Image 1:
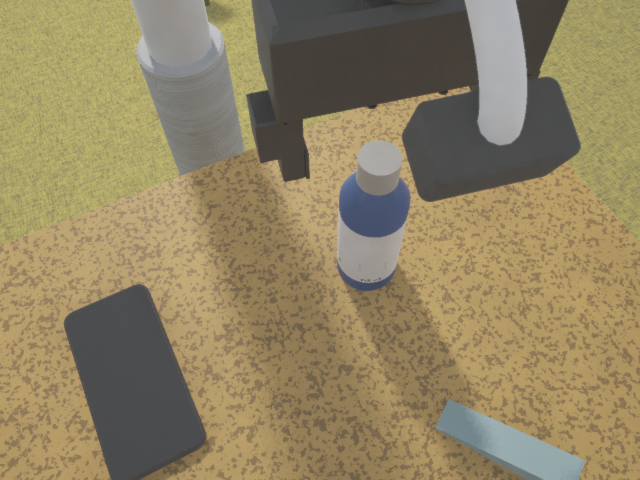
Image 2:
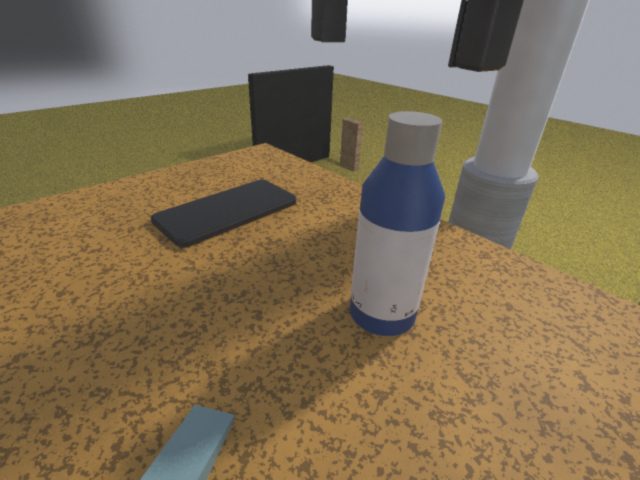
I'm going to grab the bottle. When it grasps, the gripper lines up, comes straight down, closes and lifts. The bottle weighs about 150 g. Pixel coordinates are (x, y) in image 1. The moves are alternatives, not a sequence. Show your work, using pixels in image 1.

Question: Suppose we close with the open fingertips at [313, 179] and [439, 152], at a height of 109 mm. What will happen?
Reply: Way in: clear.
The fingers overlap it by 31 mm from their tips.
They meet a corner or a slope.
That's too steep for friction to hold.
Answer: It slips out of the fingers as they lift.

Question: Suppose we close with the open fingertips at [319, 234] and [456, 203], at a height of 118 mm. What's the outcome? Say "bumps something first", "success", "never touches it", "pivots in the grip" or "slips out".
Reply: Way in: clear.
Between the pads: nothing. They close 10 mm to the side of it.
Answer: never touches it

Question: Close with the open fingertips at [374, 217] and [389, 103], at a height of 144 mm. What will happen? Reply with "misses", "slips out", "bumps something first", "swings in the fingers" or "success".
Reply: Way in: clear.
Between the pads: nothing. They close 3 mm short of it.
Answer: misses
